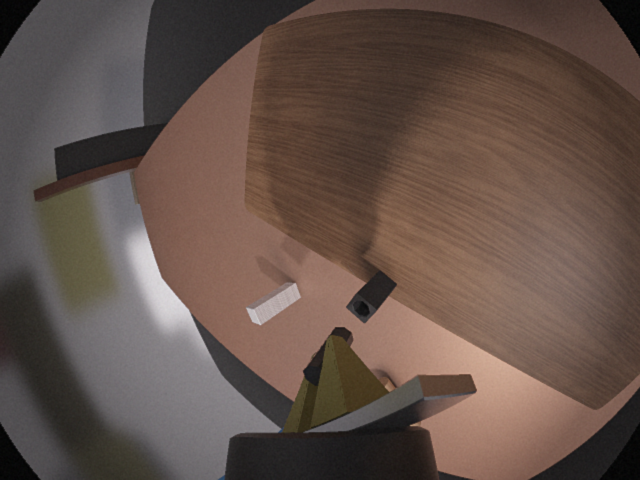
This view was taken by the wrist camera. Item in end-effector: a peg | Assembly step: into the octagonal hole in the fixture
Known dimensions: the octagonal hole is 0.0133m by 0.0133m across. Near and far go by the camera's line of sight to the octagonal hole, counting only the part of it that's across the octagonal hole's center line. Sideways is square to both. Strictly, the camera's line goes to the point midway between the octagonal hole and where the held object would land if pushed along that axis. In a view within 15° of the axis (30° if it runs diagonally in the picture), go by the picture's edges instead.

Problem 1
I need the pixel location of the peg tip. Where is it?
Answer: (342, 336)
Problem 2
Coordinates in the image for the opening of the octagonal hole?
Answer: (360, 308)
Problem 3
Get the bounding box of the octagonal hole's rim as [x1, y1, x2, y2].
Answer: [352, 301, 369, 316]
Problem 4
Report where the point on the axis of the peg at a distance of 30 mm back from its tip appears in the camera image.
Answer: (320, 370)
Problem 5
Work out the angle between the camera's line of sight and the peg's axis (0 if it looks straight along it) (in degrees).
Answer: 40°
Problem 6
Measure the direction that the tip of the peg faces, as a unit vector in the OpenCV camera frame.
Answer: [0.41, -0.20, 0.89]
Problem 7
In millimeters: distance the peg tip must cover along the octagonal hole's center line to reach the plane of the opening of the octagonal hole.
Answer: 39.9 mm
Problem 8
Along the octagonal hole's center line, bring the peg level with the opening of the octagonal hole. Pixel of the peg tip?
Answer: (374, 300)
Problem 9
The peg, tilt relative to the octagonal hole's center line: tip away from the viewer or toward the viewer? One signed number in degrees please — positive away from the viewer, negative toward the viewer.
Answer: 15
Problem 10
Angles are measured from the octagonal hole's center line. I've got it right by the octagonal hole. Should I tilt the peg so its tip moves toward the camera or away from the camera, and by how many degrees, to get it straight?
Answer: Tip toward the camera, 15°
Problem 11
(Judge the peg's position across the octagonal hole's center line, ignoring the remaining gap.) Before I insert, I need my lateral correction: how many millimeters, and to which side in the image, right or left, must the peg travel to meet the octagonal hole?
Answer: 3.4 mm, left
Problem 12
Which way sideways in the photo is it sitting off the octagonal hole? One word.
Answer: right
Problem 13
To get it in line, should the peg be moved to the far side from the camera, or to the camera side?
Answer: To the far side from the camera, 15.1 mm.
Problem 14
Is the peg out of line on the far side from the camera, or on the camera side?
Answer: On the camera side, 15.1 mm.
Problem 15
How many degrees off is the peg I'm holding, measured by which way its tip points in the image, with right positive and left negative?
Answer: -8°
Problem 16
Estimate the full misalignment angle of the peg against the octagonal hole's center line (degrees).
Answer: 17°
